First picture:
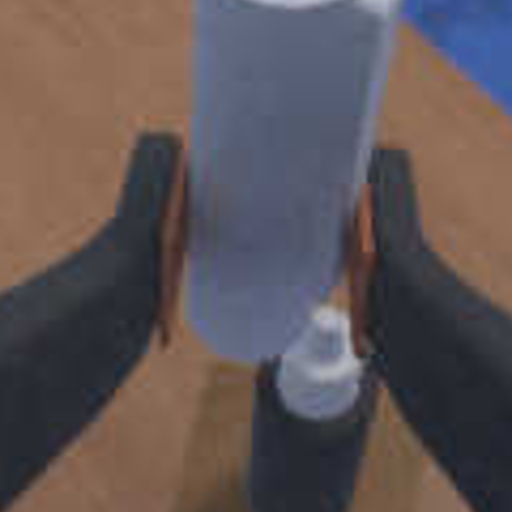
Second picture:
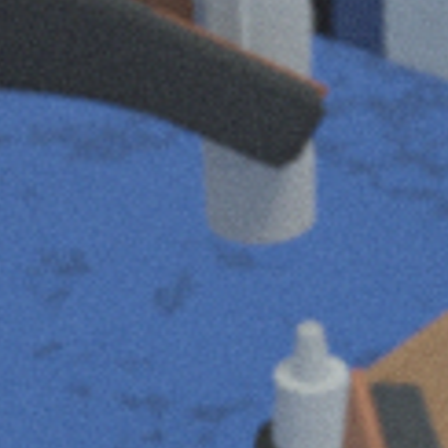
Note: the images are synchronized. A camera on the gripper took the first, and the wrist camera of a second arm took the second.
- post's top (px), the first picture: (328, 319)
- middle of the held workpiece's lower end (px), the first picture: (250, 304)
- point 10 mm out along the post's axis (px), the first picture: (335, 276)
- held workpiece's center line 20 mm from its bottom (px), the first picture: (260, 203)
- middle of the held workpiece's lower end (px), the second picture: (260, 219)
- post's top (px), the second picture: (309, 328)
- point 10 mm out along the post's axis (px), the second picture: (307, 258)
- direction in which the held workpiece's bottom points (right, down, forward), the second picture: [0.05, 0.87, 0.48]
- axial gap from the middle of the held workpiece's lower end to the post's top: 11 mm
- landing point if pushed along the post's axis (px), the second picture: (264, 296)
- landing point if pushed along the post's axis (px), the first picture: (246, 351)
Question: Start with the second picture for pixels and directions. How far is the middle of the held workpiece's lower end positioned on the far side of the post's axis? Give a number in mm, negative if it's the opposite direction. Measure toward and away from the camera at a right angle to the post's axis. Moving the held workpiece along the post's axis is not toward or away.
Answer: +8
